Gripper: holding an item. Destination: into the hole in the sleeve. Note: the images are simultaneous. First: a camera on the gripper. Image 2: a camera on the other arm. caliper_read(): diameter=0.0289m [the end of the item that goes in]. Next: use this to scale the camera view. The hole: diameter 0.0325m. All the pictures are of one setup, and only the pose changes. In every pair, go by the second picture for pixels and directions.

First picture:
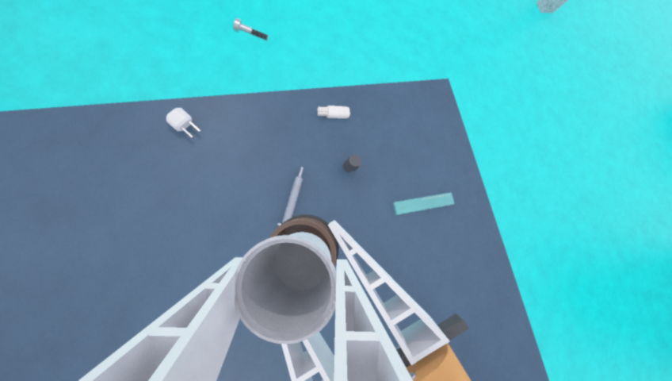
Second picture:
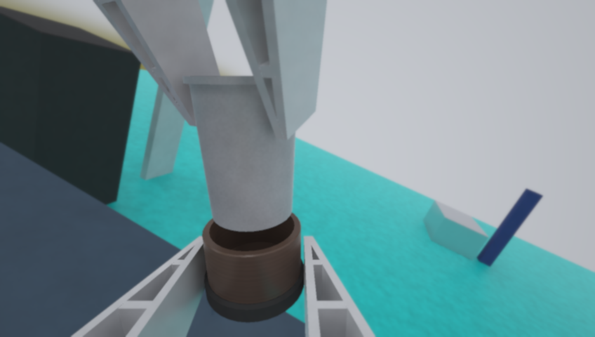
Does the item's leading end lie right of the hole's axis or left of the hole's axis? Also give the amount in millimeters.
right, 0.4 mm
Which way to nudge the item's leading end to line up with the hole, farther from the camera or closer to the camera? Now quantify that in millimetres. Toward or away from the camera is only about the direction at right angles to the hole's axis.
farther, 2.4 mm
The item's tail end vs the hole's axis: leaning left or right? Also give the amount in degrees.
0°
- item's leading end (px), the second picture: (253, 209)

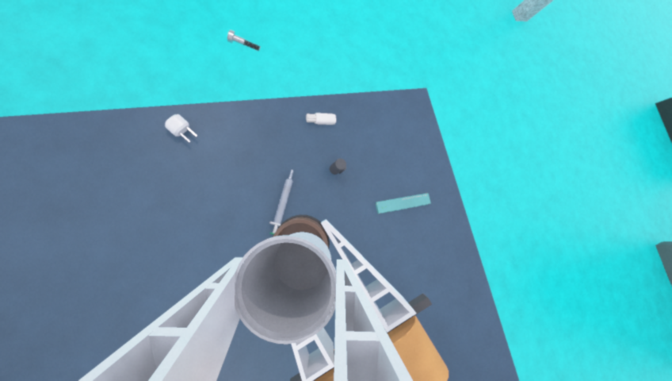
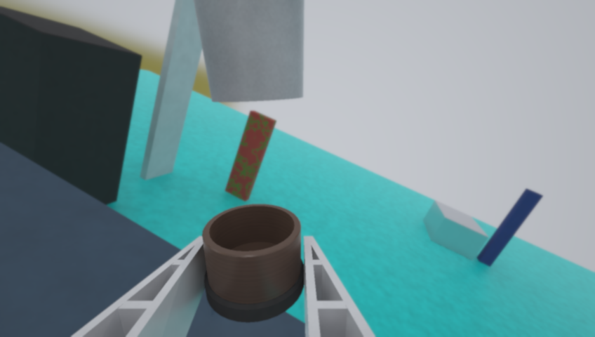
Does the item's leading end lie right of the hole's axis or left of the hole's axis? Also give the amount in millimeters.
right, 4.4 mm
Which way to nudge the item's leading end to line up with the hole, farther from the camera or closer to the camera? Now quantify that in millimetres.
farther, 2.6 mm
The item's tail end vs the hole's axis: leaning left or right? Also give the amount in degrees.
left, 2°
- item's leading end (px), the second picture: (258, 98)

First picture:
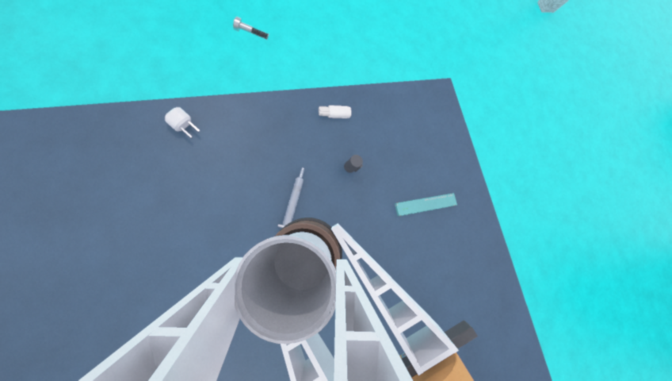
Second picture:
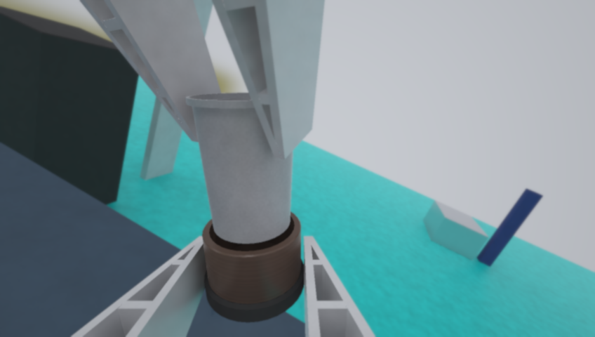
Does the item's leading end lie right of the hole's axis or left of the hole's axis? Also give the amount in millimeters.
0.0 mm
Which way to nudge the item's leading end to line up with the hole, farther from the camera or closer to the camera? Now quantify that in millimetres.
0.0 mm
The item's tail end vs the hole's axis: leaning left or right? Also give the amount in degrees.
0°
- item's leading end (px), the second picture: (252, 221)

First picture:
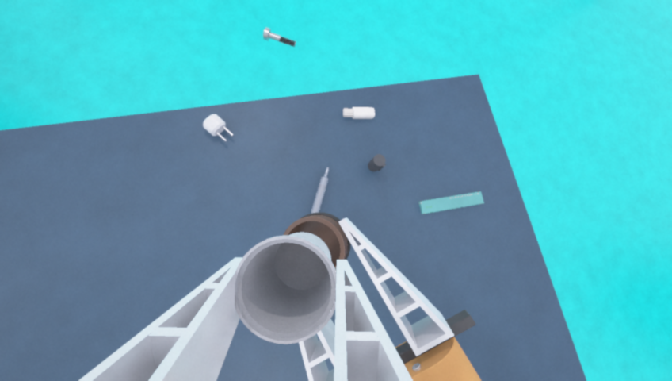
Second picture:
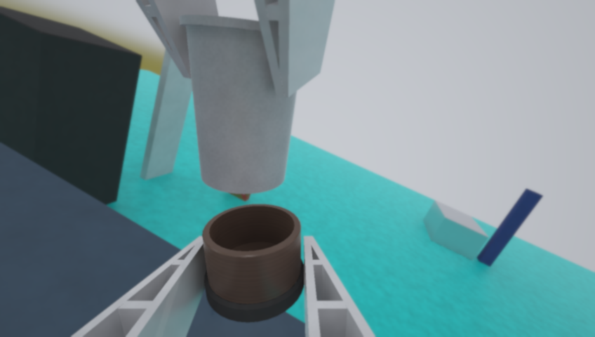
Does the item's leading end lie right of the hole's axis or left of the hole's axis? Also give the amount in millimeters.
left, 1.9 mm
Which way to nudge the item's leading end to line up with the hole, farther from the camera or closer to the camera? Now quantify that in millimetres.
farther, 1.4 mm
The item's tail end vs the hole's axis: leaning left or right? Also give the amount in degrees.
right, 5°
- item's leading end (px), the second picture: (244, 174)

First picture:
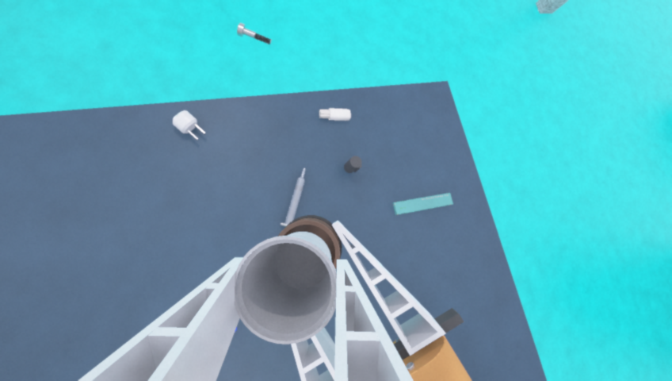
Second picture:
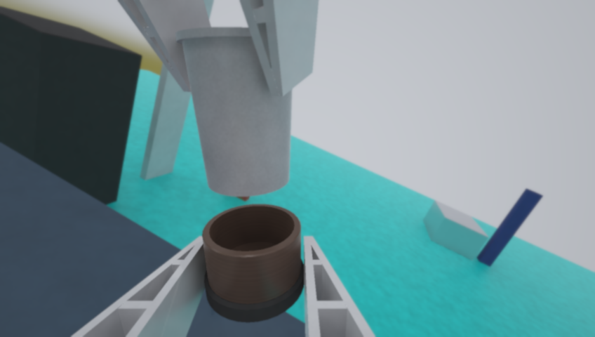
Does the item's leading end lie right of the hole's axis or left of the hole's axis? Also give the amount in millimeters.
left, 0.2 mm
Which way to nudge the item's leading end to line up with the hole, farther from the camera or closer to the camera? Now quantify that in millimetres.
farther, 0.1 mm
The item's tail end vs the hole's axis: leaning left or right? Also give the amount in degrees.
0°
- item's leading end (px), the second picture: (249, 179)
